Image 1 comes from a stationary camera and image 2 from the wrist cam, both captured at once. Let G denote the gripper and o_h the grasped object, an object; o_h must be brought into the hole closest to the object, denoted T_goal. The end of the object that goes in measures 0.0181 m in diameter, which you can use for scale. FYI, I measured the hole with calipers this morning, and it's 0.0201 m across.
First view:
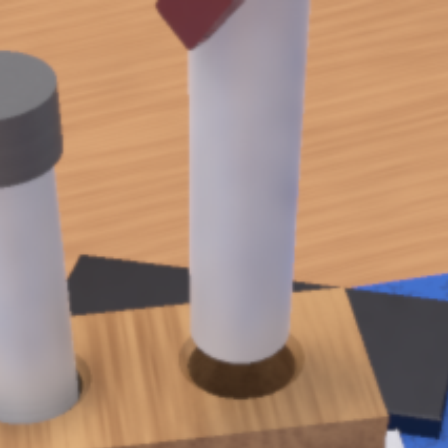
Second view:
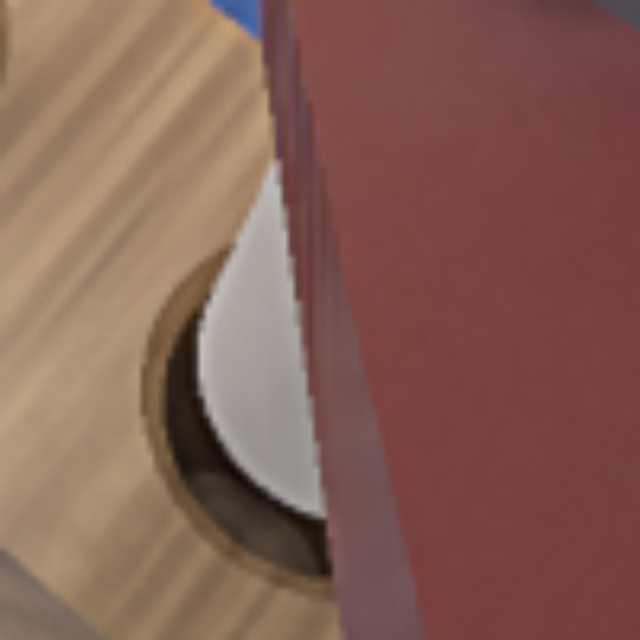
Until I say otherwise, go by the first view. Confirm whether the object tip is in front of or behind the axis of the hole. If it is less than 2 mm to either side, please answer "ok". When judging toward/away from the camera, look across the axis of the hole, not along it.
ok
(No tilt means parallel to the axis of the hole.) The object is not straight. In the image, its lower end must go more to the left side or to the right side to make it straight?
right
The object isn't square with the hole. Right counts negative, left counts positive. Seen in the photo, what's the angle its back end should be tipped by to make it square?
1.6°
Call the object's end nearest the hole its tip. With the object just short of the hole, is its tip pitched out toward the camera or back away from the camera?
Back away from the camera
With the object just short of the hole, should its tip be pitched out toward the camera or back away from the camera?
Out toward the camera
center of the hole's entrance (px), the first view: [241, 358]
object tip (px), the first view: [239, 331]
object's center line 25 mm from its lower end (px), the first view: [242, 225]
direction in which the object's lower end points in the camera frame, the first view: [0.01, 0.63, 0.78]
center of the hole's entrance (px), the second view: [325, 409]
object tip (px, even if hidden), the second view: [344, 372]
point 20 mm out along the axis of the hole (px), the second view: [394, 303]
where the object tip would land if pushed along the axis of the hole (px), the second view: [324, 403]
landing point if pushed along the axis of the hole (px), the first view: [239, 357]
